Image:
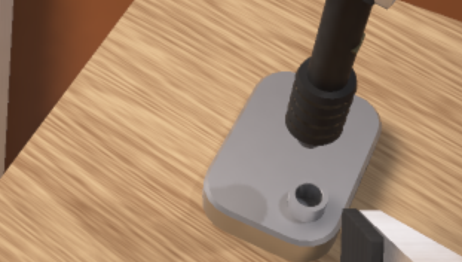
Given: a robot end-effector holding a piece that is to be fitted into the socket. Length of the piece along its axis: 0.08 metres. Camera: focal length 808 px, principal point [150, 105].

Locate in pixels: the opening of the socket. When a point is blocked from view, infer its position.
[309, 194]
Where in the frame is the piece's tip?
[309, 138]
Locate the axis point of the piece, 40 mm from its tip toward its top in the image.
[341, 27]
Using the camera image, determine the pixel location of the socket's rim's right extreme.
[322, 198]
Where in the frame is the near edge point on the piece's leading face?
[306, 148]
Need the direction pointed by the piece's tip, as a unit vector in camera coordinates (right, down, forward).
[-0.01, 0.61, 0.79]
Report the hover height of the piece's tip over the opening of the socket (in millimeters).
23 mm
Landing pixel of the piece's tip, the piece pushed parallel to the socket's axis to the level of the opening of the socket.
[295, 187]
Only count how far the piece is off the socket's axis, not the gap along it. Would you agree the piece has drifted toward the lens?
No
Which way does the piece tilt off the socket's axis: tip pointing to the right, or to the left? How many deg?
Left, 1°
